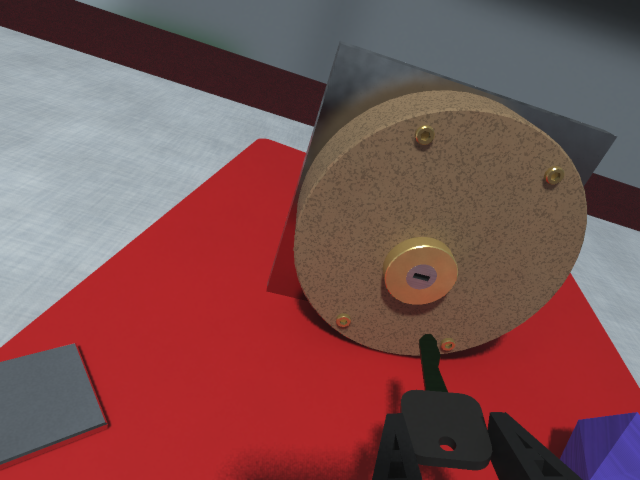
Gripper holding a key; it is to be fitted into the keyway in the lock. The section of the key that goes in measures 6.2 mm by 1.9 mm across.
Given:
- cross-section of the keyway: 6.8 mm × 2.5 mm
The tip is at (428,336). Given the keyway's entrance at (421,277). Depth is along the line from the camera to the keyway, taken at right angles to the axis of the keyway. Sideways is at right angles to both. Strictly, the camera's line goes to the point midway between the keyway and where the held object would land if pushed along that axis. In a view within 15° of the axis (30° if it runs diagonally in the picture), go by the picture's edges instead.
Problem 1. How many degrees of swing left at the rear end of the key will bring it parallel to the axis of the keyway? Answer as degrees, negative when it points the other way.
-5
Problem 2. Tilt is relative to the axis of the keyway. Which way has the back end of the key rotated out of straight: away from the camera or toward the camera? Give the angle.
Toward the camera, 7°
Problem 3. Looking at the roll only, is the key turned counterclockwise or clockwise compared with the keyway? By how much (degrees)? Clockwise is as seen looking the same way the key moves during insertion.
Counterclockwise, 17°
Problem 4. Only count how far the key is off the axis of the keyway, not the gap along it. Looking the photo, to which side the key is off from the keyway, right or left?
Left
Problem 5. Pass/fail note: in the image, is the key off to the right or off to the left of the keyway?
Off to the left
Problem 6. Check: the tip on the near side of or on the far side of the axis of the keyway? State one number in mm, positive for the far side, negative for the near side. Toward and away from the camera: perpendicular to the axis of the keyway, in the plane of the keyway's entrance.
-6
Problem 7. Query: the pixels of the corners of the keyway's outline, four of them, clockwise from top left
(414,272), (430,276), (427,281), (412,277)
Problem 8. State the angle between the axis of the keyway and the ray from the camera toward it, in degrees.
38°
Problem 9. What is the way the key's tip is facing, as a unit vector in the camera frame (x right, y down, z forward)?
[0.11, -0.44, 0.89]
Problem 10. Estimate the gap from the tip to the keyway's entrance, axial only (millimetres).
38 mm
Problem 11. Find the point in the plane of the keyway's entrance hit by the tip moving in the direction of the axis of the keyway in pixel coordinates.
(407,267)
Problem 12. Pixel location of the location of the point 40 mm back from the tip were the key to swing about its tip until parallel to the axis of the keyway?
(464,455)
